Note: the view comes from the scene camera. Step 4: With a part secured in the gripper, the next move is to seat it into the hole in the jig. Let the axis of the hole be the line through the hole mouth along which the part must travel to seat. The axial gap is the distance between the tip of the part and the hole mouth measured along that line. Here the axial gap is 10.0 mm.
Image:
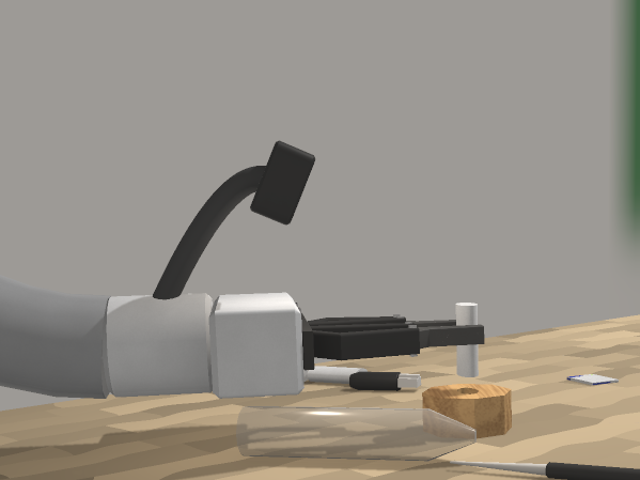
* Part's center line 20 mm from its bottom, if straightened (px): x=467, y=341
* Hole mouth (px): x=467, y=390
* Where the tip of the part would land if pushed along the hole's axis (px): x=467, y=390
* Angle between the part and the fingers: 90 degrees
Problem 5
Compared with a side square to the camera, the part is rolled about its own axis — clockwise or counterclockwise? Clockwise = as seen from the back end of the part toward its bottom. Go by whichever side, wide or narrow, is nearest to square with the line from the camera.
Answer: Counterclockwise
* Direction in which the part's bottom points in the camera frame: [0.03, 0.99, 0.15]
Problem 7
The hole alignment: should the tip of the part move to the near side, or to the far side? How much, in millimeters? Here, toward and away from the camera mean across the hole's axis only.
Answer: Unclear from this view: somewhere between 8.0 mm to the near side and 7.0 mm to the far side. I'd look again from closer, or from another side.
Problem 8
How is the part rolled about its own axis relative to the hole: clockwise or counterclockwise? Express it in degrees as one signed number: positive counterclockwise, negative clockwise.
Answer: +3
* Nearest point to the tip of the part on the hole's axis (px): x=467, y=374
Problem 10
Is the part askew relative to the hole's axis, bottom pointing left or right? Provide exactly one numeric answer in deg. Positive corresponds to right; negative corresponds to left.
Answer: 0
